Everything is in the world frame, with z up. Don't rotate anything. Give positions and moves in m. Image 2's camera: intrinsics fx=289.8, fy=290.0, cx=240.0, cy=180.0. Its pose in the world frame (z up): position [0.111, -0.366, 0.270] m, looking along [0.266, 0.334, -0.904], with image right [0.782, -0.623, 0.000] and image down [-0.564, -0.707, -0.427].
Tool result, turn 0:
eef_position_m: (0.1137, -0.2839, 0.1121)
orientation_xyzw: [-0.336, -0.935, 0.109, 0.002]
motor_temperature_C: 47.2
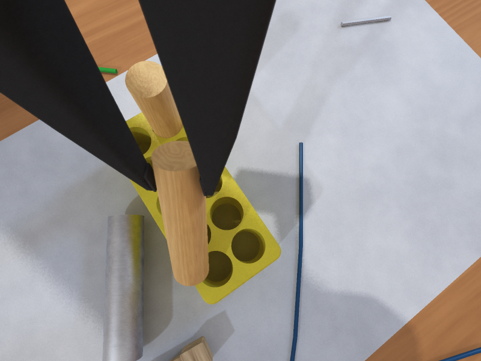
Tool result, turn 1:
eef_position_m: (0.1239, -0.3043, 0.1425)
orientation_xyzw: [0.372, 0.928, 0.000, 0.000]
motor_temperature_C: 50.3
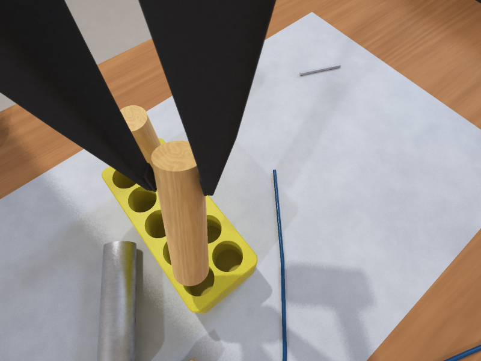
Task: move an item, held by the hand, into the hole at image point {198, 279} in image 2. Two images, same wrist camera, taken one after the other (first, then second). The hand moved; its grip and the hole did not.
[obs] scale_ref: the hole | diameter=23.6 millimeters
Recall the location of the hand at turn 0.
(0.1137, -0.2839, 0.1121)
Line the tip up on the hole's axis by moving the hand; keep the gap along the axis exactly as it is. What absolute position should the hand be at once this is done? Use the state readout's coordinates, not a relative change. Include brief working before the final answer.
Now at (0.1239, -0.3043, 0.1425)
Move by (-0.0008, -0.0025, 0.0000)
x: 0.1239 - 0.0008 = 0.1231
y: -0.3043 - 0.0025 = -0.3068
z: 0.1425 + 0.0000 = 0.1425
Answer: (0.1231, -0.3068, 0.1425)
